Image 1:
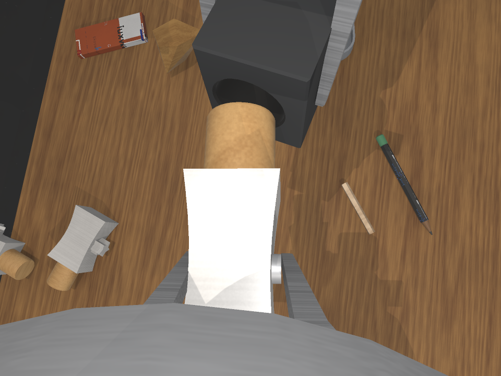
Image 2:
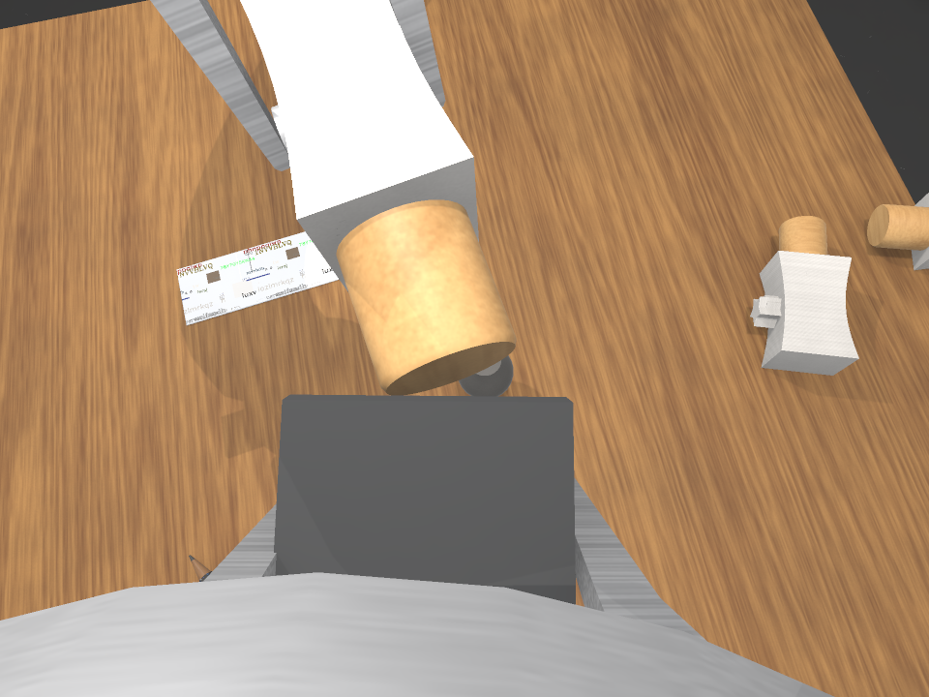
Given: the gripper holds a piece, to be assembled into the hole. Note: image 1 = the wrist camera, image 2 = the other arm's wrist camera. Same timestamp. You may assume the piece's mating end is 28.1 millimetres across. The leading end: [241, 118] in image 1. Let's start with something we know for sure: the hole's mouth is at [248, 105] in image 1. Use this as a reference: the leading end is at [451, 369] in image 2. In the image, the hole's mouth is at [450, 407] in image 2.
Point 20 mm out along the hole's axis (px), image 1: [229, 145]
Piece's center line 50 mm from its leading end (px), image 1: [237, 240]
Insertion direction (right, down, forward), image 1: [0.38, -0.88, 0.28]
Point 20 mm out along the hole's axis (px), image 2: [452, 307]
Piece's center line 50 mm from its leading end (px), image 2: [371, 152]
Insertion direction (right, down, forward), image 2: [-0.01, 0.99, -0.16]
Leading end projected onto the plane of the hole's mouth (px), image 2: [450, 407]
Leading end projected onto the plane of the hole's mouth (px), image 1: [248, 104]

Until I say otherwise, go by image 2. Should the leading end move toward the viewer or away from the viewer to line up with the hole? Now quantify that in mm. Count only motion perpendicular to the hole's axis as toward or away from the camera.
Away, 1.1 mm

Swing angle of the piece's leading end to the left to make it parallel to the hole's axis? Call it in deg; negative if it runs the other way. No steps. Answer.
+21

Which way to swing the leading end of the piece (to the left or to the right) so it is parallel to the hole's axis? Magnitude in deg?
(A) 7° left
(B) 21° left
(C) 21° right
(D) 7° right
B

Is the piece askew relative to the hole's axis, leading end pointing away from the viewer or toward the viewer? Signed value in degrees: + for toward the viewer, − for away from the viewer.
+5
